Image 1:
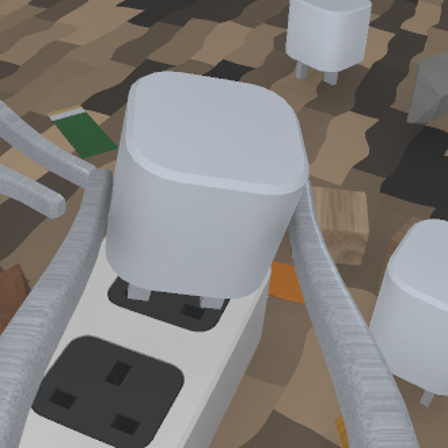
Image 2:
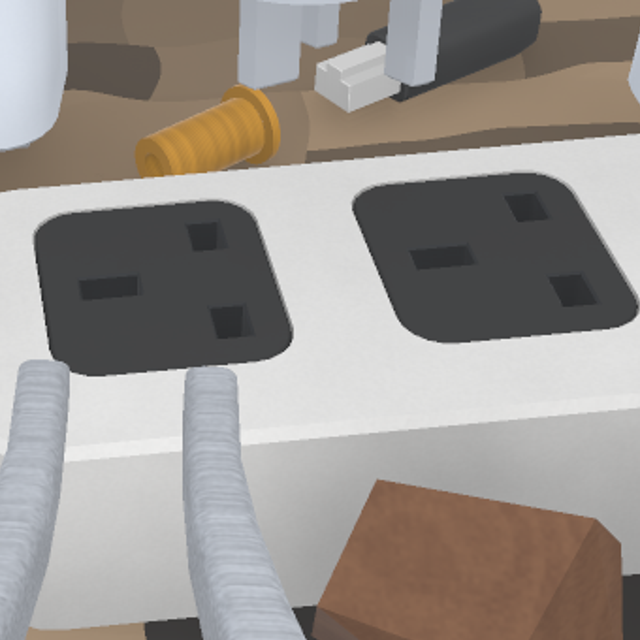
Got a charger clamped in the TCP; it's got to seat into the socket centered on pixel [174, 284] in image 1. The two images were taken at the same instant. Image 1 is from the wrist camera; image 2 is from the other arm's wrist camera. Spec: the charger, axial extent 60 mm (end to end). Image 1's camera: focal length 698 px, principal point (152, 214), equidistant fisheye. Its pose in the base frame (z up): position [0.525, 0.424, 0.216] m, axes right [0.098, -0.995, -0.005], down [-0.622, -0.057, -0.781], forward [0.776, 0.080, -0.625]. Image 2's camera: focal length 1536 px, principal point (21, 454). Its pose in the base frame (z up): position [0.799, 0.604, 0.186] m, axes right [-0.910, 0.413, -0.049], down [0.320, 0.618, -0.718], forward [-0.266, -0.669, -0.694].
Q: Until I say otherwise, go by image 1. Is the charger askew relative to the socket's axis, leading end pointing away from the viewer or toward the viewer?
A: away

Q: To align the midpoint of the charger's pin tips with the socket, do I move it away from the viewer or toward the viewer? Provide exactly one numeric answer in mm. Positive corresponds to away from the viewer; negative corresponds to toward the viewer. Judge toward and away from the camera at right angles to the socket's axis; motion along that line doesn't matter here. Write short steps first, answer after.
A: Image 1: leading end at (173, 275), socket at (174, 284)
Image 2: leading end at (309, 72), socket at (157, 281)
Let g be the gap along the axis, d the offset away from image 1's camera, and s the offset to the right in image 1
s ≈ -0.4 mm
In image 1 it looks 2.7 mm out along the axis: 0.71 g + 0.7 d = 2.7
In image 2 it looks 30.9 mm out along the axis: 0.79 g - 0.32 d + 0.52 s = 30.9
Solving: g = 29.0 mm, d = -25.6 mm
So: 25.6

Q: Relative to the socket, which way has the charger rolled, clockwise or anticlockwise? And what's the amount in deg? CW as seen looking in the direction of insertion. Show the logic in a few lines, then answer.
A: Across its leading end, its midline runs from (128, 270) to (218, 281)
Matched to the socket, that would run from (133, 256) to (215, 295)
So it's rolled about 25° anticlockwise
So: anticlockwise, 25 deg

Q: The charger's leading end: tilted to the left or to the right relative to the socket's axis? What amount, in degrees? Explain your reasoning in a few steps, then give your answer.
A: Leading end at (173, 275)
50 mm back along its center line: (210, 152)
If it were straight, that would be at (176, 138)
The difference has a component of 33.8 px to the right
At about 3.82 px/mm, that's 33.8 / 3.82 = 8.8 mm
Its top leans asin(8.8 / 50) = 10° that way, so its leading end points to the left
So: left, 10 deg

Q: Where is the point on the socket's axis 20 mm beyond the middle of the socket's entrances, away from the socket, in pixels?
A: (175, 243)

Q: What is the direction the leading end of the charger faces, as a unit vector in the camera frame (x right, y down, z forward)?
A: [-0.17, 0.70, 0.70]

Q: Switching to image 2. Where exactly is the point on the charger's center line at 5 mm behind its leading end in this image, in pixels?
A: (311, 39)

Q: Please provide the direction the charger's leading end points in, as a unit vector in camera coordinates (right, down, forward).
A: [0.04, 0.84, 0.53]

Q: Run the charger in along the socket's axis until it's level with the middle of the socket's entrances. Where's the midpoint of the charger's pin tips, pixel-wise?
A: (294, 232)

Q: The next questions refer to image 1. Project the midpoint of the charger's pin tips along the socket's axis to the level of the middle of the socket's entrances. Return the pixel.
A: (172, 337)

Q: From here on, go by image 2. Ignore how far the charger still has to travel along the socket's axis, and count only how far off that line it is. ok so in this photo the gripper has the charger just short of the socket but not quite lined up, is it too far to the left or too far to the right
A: too far to the right

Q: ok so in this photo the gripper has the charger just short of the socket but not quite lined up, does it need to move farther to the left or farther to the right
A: farther to the left
